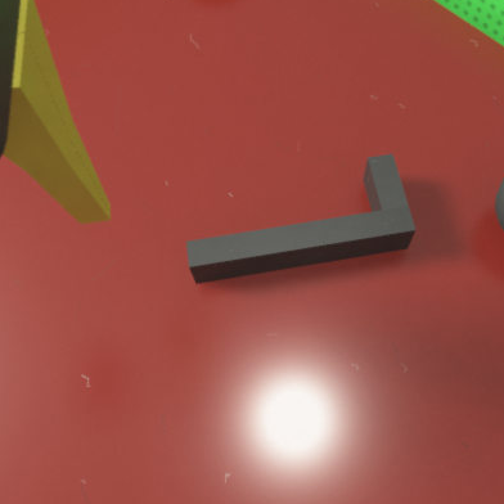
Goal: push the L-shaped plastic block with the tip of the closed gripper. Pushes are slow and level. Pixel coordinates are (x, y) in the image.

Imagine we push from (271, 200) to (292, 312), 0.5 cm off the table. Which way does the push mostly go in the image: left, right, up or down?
down

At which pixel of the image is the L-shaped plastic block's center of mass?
(320, 233)

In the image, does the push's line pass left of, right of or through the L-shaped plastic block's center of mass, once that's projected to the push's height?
Left of it

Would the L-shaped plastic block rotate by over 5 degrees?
Yes
